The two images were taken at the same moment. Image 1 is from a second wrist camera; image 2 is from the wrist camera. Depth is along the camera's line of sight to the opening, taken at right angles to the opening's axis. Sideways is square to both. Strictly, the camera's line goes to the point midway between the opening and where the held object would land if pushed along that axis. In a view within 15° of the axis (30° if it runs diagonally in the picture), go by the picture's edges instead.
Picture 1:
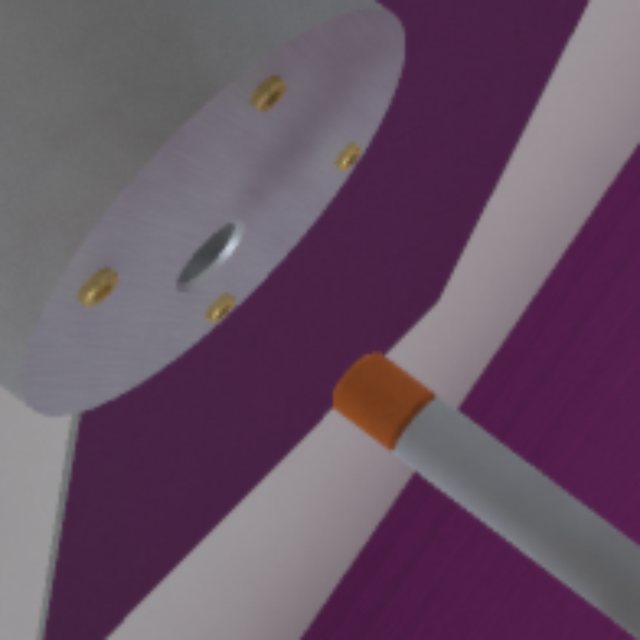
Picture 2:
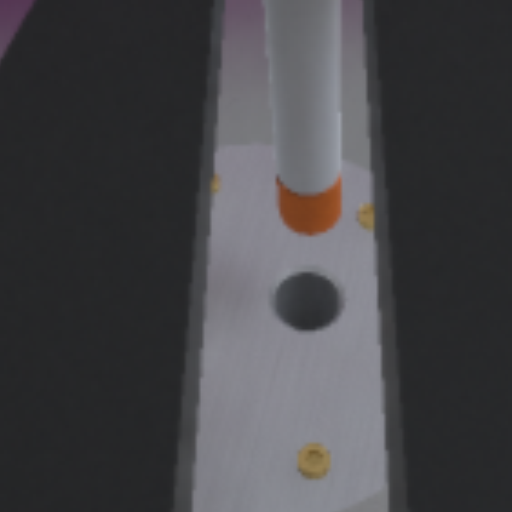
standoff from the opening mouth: 26 mm
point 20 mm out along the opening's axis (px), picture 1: x=325, y=342
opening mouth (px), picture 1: x=211, y=256
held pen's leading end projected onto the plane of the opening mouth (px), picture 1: x=196, y=260
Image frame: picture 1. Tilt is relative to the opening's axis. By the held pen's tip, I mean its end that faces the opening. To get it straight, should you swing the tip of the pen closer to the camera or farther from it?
closer
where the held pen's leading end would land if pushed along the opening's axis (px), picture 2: x=308, y=318
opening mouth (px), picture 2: x=307, y=297
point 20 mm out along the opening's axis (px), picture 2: x=308, y=217
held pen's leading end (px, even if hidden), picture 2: x=310, y=210
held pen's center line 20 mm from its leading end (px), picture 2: x=306, y=129
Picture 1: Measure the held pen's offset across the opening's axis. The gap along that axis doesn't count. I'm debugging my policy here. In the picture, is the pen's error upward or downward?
Downward
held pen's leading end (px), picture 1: x=352, y=376
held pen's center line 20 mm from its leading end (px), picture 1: x=467, y=463
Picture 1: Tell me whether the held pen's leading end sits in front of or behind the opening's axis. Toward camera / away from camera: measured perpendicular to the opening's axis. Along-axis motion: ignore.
in front
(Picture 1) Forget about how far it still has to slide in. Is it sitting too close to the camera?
Yes
